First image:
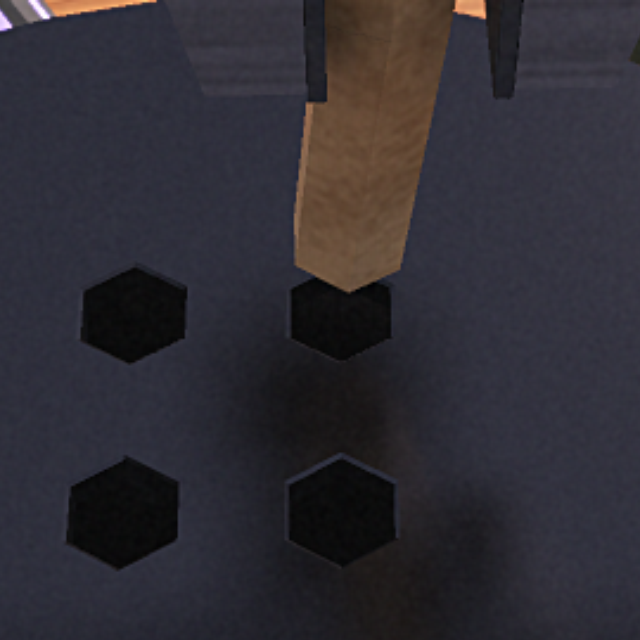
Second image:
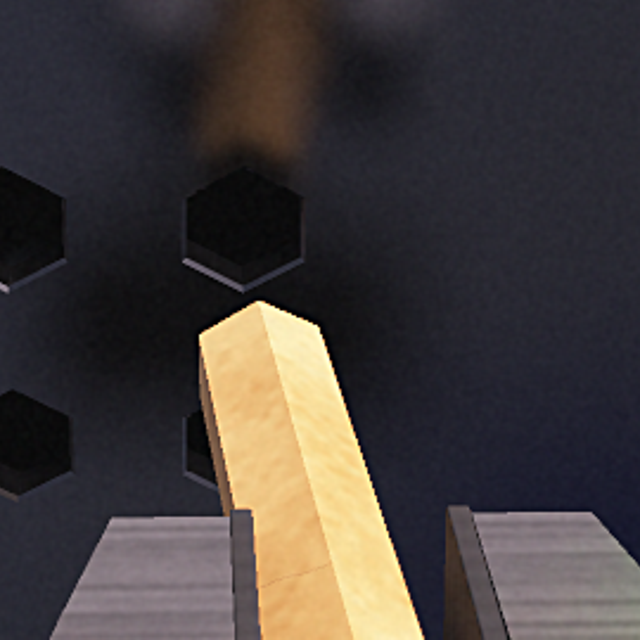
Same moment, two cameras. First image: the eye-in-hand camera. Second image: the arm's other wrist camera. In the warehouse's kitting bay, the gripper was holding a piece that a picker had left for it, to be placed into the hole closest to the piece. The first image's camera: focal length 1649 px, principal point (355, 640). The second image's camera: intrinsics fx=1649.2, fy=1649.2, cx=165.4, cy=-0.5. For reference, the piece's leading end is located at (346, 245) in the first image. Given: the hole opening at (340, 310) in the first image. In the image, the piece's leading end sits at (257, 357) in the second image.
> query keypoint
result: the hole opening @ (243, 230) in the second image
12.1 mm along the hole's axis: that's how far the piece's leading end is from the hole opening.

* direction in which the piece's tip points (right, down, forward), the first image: [-0.10, 0.40, 0.91]
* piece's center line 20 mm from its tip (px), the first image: (377, 50)
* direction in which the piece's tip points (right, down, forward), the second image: [-0.10, -0.35, 0.93]
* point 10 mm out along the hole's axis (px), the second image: (248, 304)
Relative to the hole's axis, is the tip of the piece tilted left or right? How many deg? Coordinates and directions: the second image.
left, 6 degrees
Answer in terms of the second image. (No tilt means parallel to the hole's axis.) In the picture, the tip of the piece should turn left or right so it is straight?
right
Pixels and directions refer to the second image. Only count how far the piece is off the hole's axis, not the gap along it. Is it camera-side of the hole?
No.
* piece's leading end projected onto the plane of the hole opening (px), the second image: (251, 263)
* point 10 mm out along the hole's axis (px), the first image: (338, 233)
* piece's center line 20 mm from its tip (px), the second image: (312, 563)
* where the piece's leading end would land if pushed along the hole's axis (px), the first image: (347, 338)
